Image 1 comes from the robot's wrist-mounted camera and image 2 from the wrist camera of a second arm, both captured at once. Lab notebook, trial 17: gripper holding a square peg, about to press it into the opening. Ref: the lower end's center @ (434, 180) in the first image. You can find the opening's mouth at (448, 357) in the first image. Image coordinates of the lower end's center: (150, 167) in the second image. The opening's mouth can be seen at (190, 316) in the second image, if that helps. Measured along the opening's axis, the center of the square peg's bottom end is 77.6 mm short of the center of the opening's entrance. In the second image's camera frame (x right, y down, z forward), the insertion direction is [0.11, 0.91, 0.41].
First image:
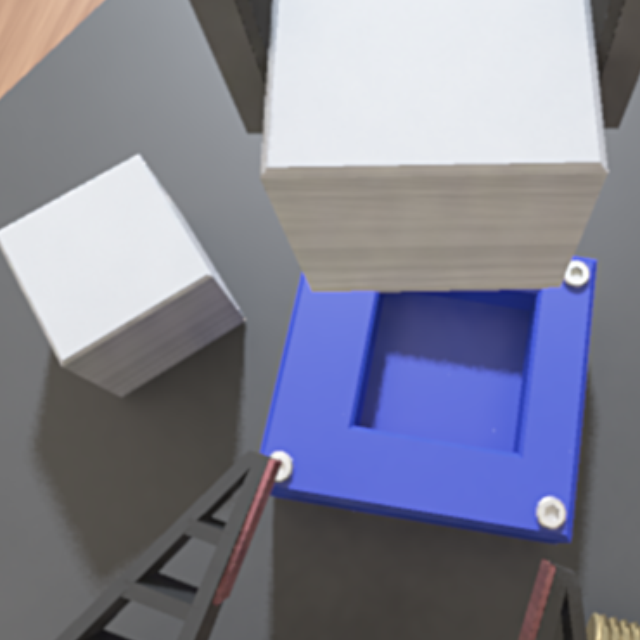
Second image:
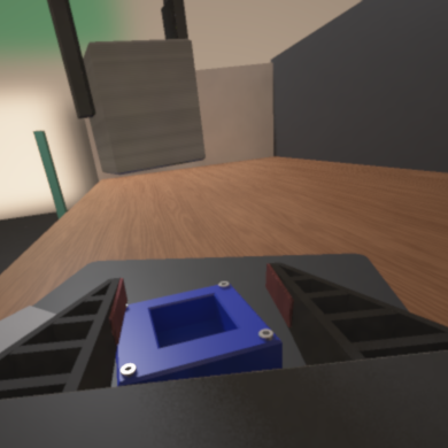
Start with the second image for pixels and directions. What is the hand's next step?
Turn the square peg 10° clockwise, as seen from its rear end. Move the square peg 8 mm right and 11 mm towards the camera. Then push it straight in.
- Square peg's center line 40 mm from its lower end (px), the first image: (432, 45)
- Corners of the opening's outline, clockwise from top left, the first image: (383, 267), (538, 292), (519, 453), (352, 425)
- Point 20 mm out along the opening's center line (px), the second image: (185, 283)
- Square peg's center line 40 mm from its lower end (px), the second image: (131, 67)
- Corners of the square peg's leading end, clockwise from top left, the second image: (104, 172), (173, 161), (203, 160), (120, 175)
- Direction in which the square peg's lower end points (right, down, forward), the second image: [0.14, 0.91, 0.39]
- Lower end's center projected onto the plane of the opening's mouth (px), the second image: (173, 309)
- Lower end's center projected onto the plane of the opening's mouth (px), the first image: (430, 304)
